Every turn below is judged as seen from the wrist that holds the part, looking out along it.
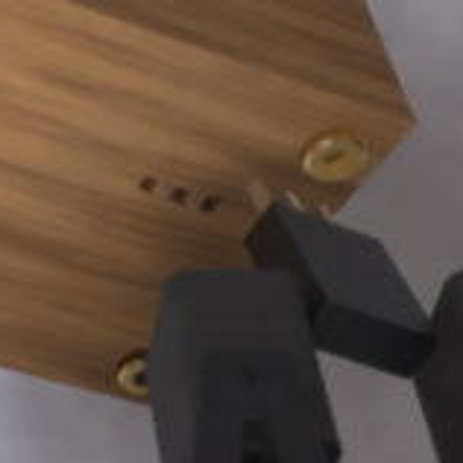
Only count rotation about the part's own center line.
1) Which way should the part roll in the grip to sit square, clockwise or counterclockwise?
counterclockwise
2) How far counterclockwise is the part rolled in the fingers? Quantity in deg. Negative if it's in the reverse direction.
-25
